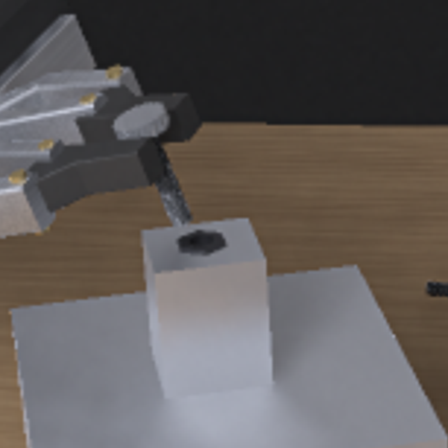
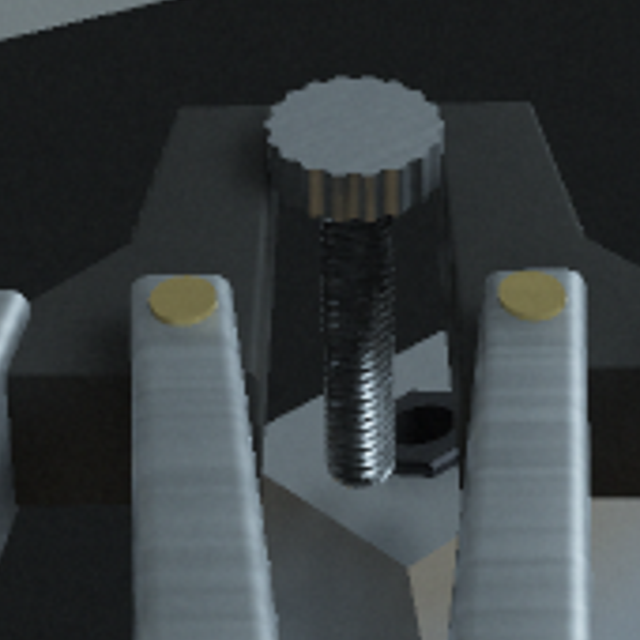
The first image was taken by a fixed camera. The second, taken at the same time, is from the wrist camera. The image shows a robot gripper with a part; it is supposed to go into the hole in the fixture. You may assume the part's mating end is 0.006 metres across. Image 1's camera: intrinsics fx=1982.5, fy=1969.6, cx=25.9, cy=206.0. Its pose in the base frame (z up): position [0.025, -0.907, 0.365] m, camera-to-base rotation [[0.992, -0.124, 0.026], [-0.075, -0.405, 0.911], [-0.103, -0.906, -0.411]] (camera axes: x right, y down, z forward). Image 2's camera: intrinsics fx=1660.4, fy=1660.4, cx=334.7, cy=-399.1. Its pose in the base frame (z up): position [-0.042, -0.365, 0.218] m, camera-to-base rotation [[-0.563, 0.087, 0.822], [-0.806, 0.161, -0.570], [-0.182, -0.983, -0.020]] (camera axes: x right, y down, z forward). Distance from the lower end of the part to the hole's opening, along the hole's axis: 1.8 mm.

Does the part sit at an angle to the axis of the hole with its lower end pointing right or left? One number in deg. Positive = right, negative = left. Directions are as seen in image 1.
16
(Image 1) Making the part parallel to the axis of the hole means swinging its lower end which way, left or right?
Left
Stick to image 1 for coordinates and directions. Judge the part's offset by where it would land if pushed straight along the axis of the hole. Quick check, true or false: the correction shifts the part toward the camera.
True
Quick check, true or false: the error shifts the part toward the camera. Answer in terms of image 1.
False
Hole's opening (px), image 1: (201, 240)
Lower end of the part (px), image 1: (182, 221)
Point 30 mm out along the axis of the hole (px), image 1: (193, 134)
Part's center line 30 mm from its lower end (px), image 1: (142, 125)
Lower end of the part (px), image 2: (360, 464)
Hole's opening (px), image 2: (420, 424)
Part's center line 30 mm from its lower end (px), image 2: (355, 153)
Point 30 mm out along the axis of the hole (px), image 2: (360, 99)
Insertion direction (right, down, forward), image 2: [0.18, 0.98, 0.02]
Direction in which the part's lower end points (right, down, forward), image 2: [0.02, 0.97, 0.25]
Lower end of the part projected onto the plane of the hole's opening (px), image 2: (363, 484)
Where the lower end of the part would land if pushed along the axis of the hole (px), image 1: (183, 227)
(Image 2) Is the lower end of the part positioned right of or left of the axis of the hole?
Left
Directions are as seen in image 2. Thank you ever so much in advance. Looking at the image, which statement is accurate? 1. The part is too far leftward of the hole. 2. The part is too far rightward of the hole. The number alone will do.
1
